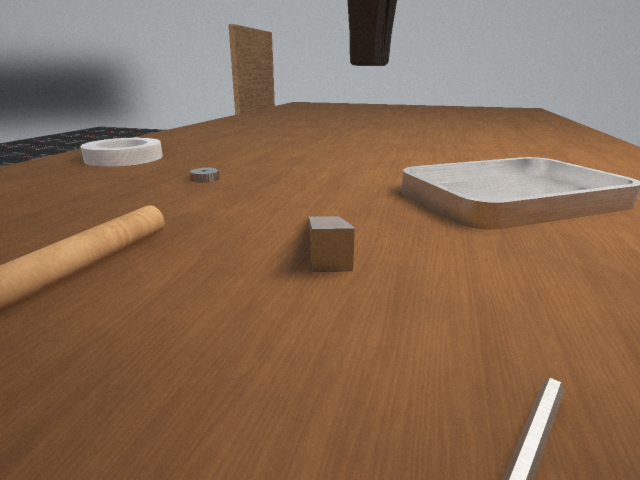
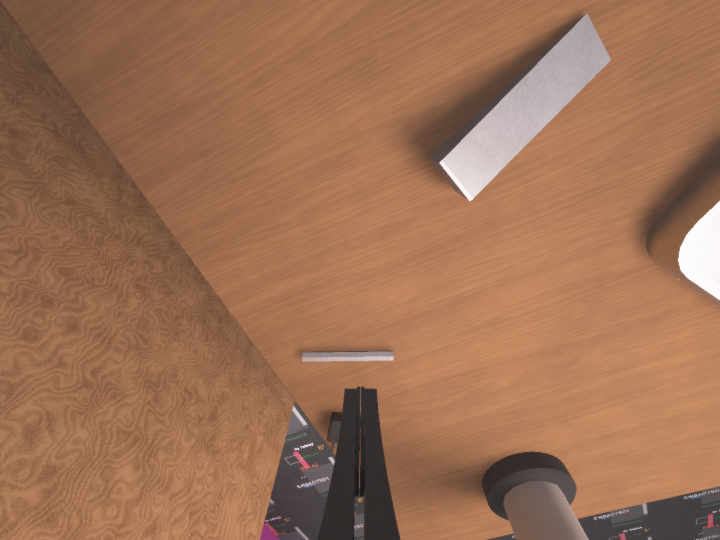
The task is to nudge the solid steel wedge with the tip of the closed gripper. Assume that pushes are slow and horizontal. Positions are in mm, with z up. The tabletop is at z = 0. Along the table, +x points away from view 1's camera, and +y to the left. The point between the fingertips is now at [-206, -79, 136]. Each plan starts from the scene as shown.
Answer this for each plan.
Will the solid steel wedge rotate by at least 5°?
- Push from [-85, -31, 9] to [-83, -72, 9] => Yes
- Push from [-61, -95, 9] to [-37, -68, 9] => Yes
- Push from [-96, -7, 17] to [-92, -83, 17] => Yes
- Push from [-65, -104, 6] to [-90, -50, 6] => Yes
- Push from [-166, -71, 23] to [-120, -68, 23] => No
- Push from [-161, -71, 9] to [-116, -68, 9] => No
